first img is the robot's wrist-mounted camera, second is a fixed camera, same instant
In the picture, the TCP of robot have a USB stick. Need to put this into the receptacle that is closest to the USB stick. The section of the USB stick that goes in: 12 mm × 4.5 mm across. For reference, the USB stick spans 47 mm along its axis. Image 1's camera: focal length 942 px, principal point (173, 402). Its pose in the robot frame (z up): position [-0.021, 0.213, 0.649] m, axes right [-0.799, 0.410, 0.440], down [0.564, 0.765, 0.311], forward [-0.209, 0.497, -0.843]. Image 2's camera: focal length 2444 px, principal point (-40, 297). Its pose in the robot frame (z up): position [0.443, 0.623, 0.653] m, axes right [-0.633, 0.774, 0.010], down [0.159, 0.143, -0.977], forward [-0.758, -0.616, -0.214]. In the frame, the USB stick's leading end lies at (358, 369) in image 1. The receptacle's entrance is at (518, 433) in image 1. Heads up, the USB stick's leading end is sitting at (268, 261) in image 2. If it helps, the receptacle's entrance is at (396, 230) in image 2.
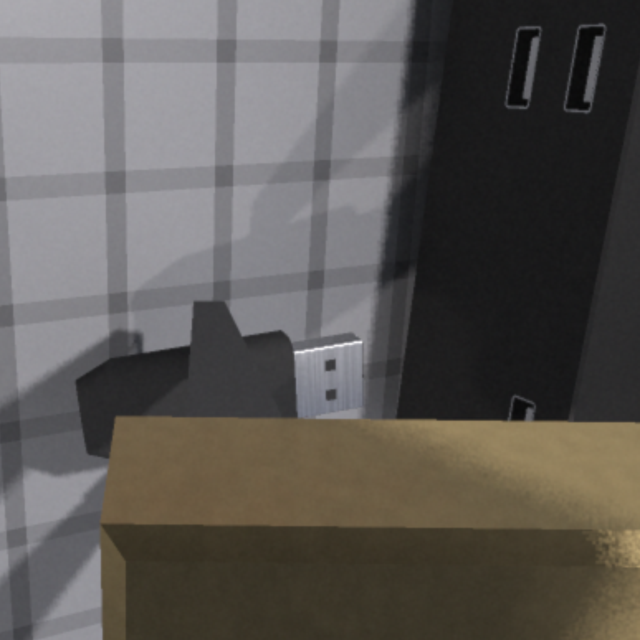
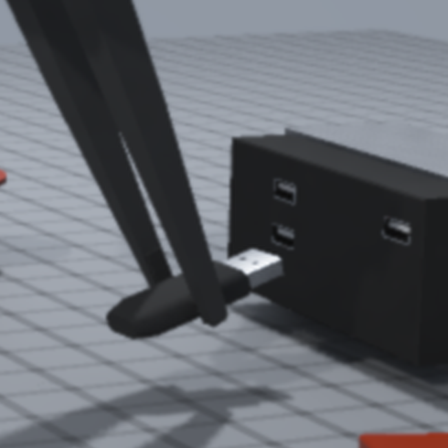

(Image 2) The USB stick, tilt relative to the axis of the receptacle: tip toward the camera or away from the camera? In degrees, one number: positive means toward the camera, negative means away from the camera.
-6
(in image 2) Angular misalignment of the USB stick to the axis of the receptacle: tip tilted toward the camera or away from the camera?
away
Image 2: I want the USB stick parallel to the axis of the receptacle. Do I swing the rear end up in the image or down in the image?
up
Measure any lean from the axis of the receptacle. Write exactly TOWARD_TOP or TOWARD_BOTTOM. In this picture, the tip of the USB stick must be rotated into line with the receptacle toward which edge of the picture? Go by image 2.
TOWARD_BOTTOM
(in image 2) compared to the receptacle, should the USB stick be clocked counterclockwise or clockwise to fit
counterclockwise
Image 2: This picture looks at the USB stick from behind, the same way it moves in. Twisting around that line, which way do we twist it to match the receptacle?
Counterclockwise.
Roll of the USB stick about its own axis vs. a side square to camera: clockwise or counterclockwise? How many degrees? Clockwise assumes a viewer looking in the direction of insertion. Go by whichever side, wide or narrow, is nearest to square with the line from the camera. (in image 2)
25° clockwise
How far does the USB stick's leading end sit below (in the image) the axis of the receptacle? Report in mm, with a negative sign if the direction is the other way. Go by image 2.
6
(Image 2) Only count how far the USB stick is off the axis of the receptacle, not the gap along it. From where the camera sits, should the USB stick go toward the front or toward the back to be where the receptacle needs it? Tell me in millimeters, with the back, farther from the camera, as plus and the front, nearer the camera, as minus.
-13 mm
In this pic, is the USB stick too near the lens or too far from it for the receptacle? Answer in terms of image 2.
Too far
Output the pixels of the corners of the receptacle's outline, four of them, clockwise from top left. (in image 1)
(514, 396), (534, 404), (522, 470), (502, 460)
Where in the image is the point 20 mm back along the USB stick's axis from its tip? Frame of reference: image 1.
(242, 389)
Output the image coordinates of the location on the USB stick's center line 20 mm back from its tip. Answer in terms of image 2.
(206, 288)
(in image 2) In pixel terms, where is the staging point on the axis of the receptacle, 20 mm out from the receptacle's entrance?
(326, 234)
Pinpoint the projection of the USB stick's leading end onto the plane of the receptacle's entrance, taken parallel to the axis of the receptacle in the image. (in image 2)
(371, 254)
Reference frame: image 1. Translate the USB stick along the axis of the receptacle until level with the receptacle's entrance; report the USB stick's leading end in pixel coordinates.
(494, 355)
